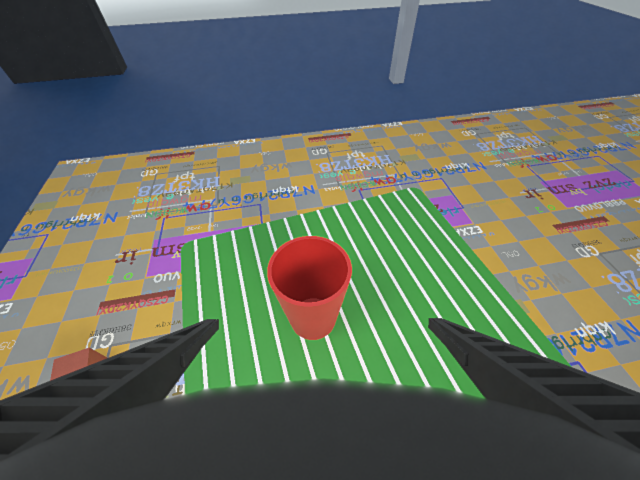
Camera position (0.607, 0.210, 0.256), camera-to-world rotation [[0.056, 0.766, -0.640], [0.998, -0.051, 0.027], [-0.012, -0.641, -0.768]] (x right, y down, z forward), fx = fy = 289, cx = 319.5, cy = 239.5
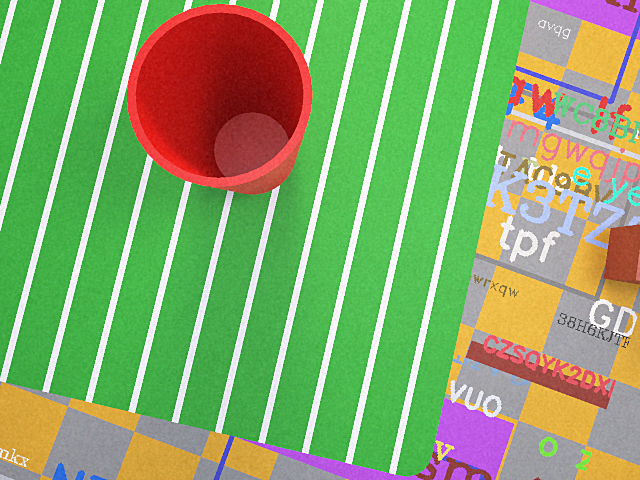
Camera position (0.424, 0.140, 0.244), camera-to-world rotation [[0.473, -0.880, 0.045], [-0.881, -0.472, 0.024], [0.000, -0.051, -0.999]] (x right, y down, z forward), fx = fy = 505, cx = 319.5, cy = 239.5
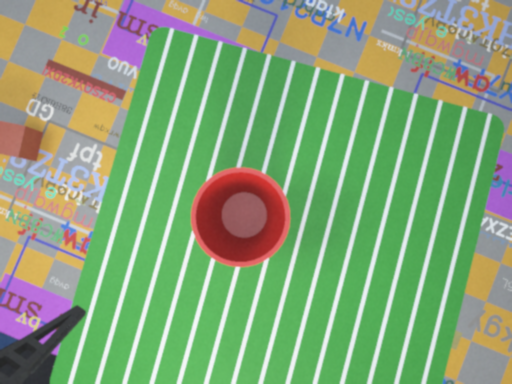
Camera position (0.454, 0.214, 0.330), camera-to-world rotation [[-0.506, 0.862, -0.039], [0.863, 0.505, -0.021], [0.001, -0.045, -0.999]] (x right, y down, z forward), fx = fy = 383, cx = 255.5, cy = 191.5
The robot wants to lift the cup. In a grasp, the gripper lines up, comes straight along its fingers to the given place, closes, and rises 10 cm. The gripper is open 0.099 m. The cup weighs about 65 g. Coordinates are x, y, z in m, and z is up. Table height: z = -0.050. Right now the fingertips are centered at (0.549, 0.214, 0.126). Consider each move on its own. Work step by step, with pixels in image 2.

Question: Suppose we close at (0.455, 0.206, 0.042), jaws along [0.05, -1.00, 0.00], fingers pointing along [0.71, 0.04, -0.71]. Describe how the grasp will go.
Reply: Open fingertips: (104, 71) and (323, 173)
Their height above the table: 0.092 m
Way in: clear.
The fingers overlap it by 0.012 m from their tips.
Width at the pads: 0.068 m
Once gripped, the pads press on it about 10° from head-on.
Weight: about 65 g
Center of mass: (240, 129)
The pads can hold that.
Answer: It's held firmly, and lifts cleanly.

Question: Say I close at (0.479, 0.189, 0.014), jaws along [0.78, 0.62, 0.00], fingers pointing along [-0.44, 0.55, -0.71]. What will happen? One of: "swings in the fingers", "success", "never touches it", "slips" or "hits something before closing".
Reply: Open fingertips: (266, 8) and (304, 215)
Their height above the table: 0.064 m
Way in: clear.
The fingers overlap it by 0.016 m from their tips.
They meet a corner or a slope.
That's too steep for friction to hold.
Answer: slips
